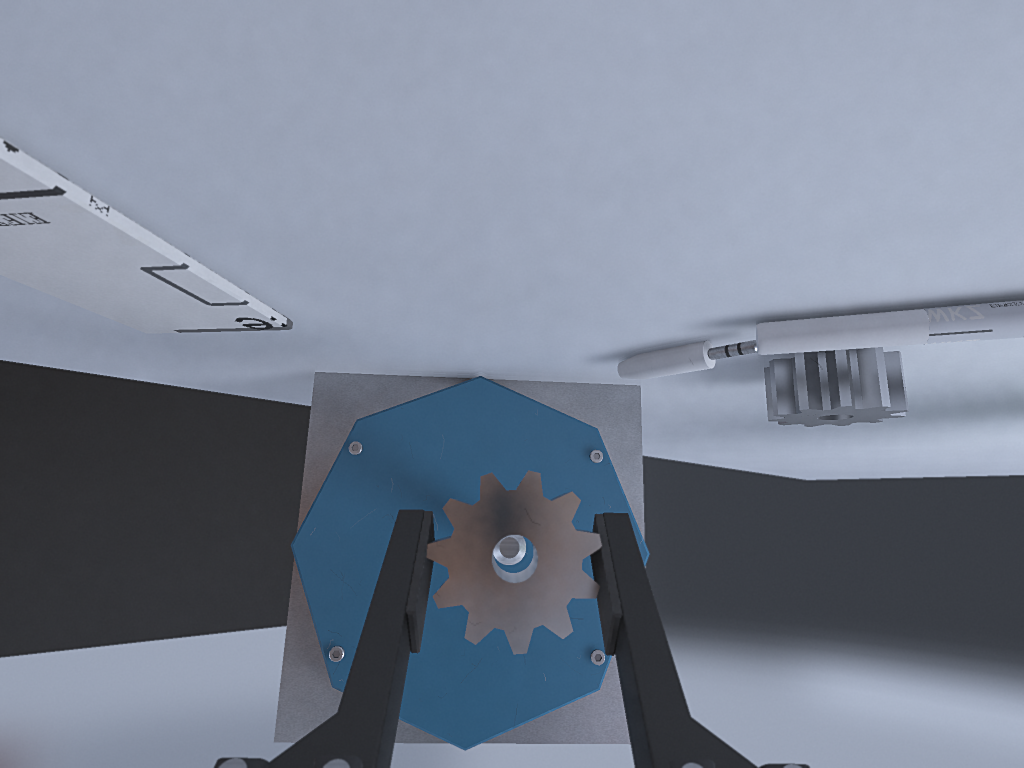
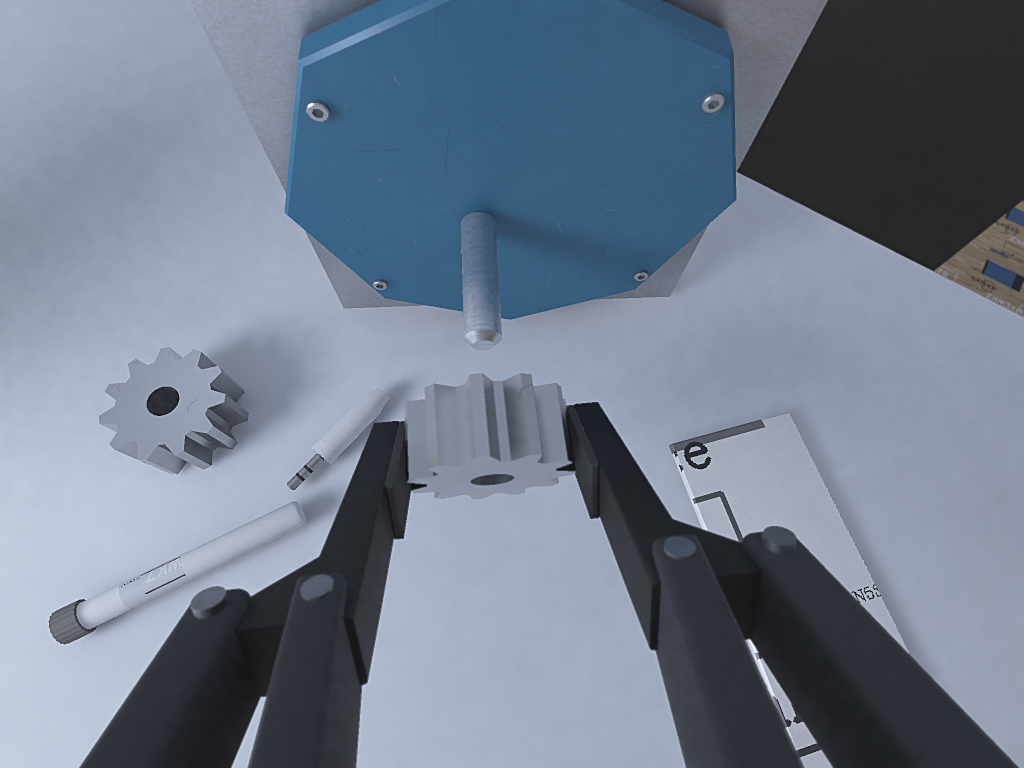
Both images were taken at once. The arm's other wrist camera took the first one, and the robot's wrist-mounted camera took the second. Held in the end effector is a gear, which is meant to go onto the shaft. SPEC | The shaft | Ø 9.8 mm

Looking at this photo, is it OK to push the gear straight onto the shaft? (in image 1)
No. Swing the gear's rear end 3° right, pivoting on its leading end. Then slide it straight on.
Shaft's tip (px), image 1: (509, 547)
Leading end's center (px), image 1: (513, 552)
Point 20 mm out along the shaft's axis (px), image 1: (514, 552)
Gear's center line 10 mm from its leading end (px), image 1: (514, 555)
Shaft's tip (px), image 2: (483, 345)
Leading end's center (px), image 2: (485, 406)
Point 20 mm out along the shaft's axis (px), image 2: (486, 419)
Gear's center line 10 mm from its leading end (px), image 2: (489, 445)
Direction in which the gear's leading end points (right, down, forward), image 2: [-0.10, -0.91, 0.40]
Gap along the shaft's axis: 16.6 mm
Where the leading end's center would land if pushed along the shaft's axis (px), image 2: (483, 345)
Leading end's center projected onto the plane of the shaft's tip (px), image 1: (509, 547)
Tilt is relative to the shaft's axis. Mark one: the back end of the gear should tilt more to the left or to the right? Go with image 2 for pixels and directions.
left
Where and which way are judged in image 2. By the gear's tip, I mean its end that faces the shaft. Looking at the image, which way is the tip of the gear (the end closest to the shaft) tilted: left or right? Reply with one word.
left
